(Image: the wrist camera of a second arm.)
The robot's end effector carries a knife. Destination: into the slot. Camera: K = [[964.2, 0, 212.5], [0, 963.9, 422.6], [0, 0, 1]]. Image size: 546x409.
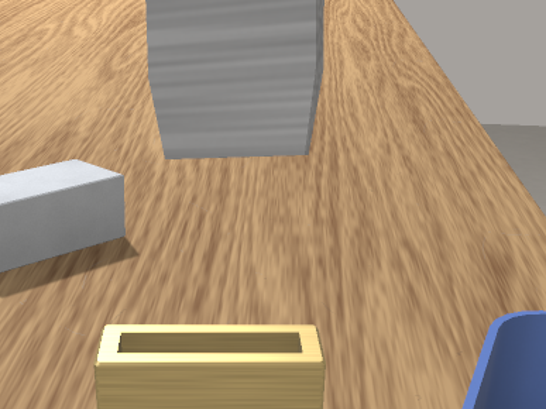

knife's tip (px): x=234, y=157
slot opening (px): x=209, y=342
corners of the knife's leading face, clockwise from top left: x=164, y=159, x=304, y=154, x=308, y=155, x=169, y=159
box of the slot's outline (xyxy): [116, 332, 302, 353]
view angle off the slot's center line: 65°
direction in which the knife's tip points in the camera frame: [0.02, 0.97, 0.24]
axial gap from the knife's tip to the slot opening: 23 mm
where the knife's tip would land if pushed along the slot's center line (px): x=232, y=359
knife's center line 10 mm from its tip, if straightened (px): x=235, y=53

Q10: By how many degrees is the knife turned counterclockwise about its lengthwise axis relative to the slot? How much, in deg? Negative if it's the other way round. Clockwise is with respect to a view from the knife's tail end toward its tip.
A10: -24

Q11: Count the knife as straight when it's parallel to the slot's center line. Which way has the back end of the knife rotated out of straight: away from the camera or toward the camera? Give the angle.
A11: Away from the camera, 16°

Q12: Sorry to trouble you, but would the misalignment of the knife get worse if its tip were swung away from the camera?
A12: No

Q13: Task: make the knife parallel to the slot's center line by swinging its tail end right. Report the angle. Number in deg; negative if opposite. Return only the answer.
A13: +1

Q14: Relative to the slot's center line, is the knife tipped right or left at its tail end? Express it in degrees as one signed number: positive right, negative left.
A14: -1

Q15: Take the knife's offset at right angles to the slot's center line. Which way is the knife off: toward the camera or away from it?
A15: Toward the camera, 4 mm.

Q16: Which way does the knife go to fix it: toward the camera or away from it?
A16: Away from the camera, 4 mm.

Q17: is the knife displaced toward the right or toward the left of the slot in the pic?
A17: toward the right

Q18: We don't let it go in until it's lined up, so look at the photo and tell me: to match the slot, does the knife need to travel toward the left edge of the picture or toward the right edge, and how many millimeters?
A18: Toward the left edge, 3 mm

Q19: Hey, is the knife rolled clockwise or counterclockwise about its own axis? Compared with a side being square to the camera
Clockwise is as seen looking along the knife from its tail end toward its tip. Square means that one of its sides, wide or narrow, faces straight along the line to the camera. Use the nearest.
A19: clockwise
